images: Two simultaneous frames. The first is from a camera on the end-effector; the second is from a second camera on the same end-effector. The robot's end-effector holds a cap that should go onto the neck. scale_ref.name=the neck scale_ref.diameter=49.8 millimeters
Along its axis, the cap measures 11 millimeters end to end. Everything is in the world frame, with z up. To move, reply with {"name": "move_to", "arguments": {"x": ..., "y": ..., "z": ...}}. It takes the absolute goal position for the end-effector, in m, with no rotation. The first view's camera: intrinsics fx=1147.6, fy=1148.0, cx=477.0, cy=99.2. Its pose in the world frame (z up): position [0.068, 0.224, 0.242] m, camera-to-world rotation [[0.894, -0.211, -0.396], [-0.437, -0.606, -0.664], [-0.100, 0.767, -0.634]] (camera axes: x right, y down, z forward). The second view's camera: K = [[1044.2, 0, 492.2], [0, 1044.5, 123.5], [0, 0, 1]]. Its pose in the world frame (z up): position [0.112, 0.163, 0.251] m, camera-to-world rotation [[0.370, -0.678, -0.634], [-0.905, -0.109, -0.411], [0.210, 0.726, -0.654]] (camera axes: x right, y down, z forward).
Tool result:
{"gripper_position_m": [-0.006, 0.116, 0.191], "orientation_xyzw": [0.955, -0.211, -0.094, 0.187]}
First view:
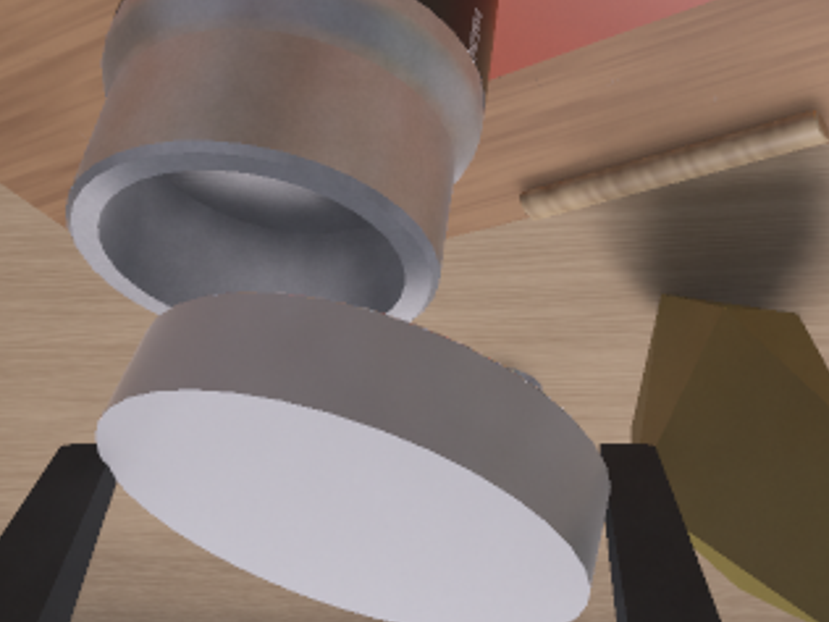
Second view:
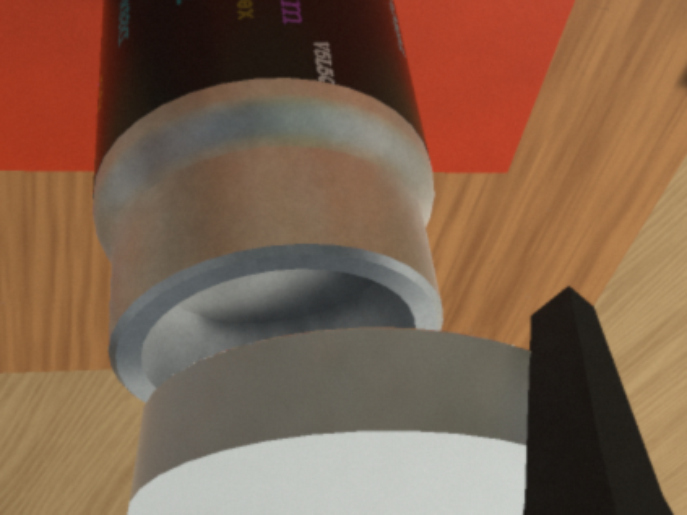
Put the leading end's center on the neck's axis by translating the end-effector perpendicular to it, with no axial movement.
{"name": "move_to", "arguments": {"x": -0.026, "y": 0.121, "z": 0.191}}
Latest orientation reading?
[0.955, -0.211, -0.094, 0.187]
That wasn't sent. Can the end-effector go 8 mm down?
{"name": "move_to", "arguments": {"x": -0.006, "y": 0.116, "z": 0.183}}
